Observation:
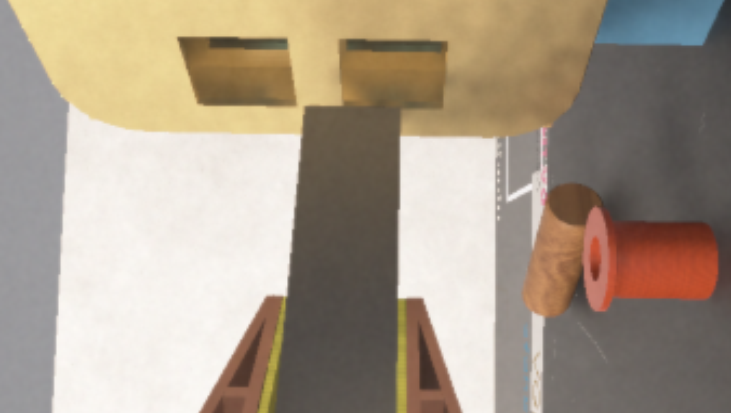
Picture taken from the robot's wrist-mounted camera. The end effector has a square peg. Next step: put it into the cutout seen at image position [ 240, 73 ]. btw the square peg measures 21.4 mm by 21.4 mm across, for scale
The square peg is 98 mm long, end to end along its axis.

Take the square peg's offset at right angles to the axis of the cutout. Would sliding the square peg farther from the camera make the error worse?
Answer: Yes
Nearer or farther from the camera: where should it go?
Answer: nearer
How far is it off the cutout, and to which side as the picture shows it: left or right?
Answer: 27.5 mm to the right
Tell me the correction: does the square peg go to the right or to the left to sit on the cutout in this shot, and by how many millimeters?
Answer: To the left, 27.5 millimeters
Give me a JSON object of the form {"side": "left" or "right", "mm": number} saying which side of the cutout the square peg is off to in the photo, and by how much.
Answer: {"side": "right", "mm": 27.5}
